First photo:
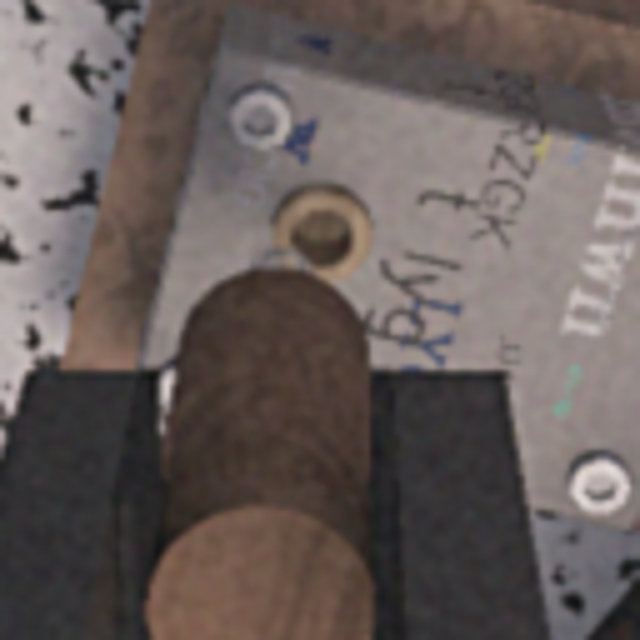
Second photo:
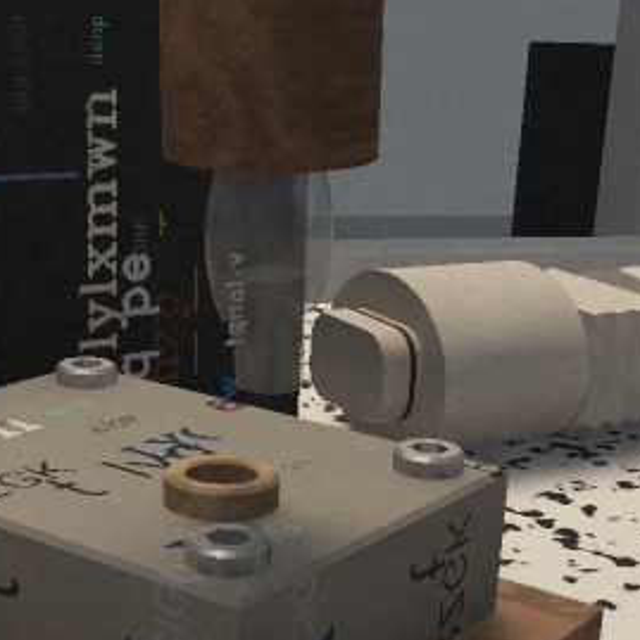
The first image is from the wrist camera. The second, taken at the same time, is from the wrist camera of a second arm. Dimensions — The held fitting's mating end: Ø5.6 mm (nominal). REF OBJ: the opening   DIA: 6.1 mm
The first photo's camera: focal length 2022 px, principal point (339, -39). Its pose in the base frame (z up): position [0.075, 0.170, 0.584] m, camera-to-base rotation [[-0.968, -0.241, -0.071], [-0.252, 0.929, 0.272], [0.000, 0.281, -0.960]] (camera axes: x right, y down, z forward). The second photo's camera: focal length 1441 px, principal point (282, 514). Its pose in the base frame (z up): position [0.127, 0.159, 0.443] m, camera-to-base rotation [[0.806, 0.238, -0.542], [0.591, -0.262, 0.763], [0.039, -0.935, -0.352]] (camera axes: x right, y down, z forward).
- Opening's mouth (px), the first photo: (321, 239)
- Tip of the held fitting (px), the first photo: (277, 274)
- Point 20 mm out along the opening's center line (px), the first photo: (319, 333)
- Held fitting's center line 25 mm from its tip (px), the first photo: (272, 392)
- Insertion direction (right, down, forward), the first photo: [0.00, -0.28, 0.96]
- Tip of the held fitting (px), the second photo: (269, 384)
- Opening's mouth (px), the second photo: (221, 471)
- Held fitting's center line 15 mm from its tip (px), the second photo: (270, 198)
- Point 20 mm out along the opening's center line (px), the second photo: (228, 232)
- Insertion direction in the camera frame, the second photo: [-0.04, 0.94, 0.35]
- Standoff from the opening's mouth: 8 mm
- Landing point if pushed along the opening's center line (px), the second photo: (265, 479)
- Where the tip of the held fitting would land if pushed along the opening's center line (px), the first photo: (280, 238)
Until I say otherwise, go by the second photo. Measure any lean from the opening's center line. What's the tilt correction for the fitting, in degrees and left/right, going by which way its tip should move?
2° left
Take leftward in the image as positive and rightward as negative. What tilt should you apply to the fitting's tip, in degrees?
2°
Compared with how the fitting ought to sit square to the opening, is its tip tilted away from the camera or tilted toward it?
Away from the camera
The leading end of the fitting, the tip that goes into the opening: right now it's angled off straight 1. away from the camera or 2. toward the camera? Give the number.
1
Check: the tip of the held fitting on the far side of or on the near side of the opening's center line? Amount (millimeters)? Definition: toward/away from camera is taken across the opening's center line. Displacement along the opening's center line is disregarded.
Near side, 2 mm
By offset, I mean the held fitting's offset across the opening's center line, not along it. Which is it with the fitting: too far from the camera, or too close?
Too close to the camera, 2 mm.
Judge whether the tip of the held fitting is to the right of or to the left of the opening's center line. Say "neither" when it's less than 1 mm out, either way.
Right
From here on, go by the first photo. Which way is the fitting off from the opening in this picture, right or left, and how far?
Left, 4 mm
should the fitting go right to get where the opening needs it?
yes
